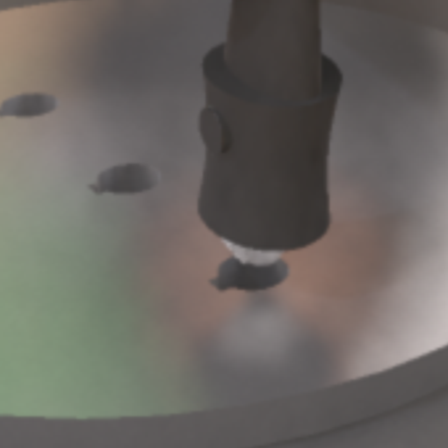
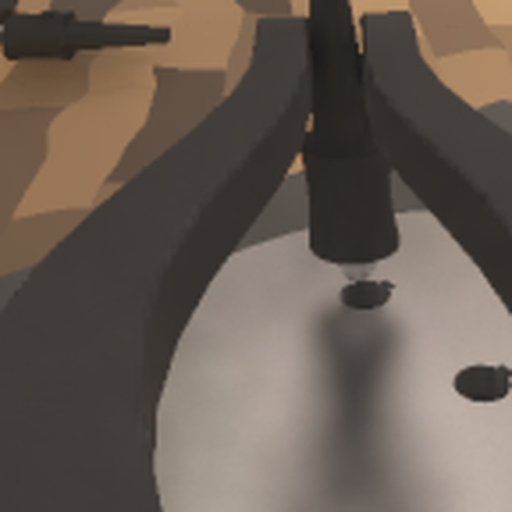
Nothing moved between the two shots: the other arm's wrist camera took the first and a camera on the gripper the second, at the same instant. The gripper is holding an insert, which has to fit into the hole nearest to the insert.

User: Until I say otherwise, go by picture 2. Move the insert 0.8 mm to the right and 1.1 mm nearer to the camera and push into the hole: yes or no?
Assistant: No. Swing the insert's upper end 3.7° to the right and 4.2° nearer to the camera, pivoting on its lower end. Twist it 2.9° anticlockwise, as seen from its upper end. Then make that move, and guide it straight in.
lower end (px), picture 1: (261, 254)
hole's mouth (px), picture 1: (253, 271)
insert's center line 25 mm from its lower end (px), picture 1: (274, 25)
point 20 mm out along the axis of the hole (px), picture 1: (249, 87)
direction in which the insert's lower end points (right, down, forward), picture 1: [-0.08, 0.89, 0.44]
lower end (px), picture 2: (358, 274)
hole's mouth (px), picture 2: (364, 294)
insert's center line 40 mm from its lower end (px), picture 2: (329, 2)
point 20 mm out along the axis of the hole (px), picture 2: (360, 167)
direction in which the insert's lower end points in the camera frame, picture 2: [0.09, 0.96, 0.25]
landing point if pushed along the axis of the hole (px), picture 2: (358, 290)
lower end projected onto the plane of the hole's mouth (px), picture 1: (261, 276)
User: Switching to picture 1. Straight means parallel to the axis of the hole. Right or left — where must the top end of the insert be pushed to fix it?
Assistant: It must be pushed to the left.
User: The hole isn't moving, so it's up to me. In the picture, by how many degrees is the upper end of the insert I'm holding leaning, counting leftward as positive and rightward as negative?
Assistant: -3.7°
